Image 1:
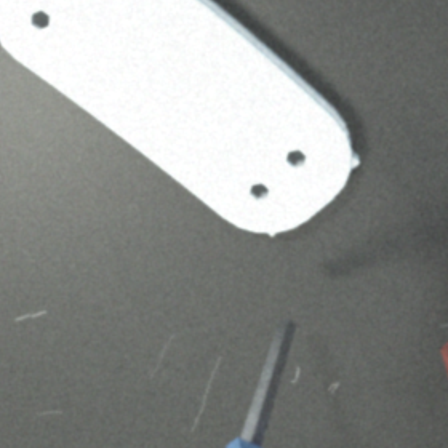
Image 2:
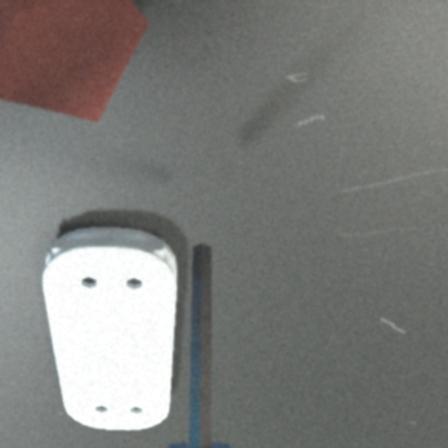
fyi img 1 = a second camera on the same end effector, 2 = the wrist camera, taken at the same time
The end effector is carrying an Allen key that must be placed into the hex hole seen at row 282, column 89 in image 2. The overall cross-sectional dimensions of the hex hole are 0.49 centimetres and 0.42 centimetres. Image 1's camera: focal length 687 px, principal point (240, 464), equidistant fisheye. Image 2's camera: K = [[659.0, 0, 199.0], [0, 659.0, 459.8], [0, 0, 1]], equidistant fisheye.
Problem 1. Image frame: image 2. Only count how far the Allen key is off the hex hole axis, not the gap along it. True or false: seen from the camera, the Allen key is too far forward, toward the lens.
True
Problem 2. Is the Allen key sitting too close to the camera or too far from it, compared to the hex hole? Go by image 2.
Too close
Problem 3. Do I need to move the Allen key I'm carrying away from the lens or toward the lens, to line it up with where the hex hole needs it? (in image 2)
I need to move it away from the lens.
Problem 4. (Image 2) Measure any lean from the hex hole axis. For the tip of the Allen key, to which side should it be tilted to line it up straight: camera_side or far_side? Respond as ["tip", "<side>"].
["tip", "far_side"]
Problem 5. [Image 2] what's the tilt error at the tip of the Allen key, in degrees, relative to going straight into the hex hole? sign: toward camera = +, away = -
+8°
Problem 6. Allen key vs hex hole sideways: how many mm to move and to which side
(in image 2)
24.8 mm, left
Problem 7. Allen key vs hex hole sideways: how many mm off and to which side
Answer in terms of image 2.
24.8 mm, right
